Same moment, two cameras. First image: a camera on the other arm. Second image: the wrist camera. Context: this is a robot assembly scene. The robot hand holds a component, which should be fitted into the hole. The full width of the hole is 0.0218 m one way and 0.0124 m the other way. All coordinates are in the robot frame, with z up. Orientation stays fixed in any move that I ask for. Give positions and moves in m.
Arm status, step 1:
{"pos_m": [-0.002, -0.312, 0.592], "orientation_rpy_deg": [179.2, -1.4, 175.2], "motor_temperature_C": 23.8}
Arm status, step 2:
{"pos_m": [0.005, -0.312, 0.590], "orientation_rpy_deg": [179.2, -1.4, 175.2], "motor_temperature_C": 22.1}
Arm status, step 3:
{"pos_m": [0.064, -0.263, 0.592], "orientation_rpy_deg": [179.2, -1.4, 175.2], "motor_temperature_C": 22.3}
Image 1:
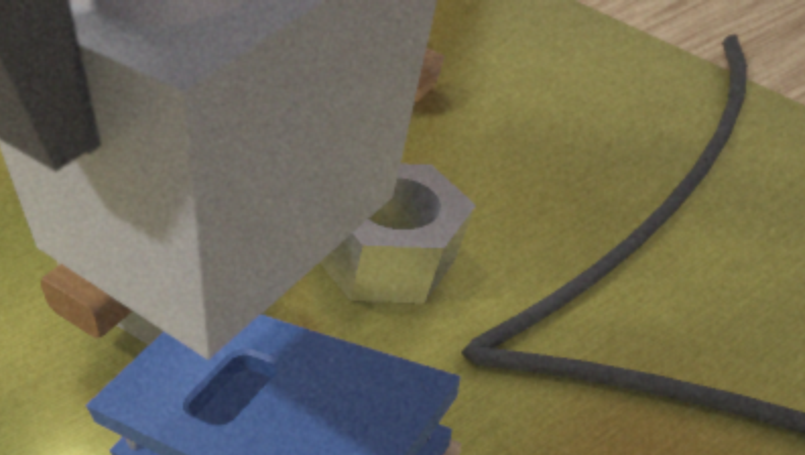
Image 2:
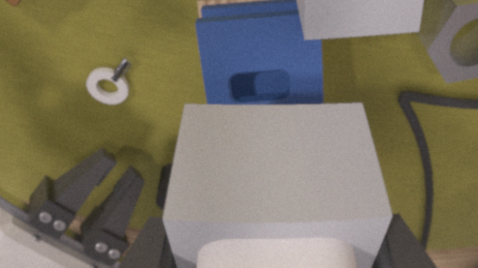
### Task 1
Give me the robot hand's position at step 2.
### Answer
[0.005, -0.312, 0.590]
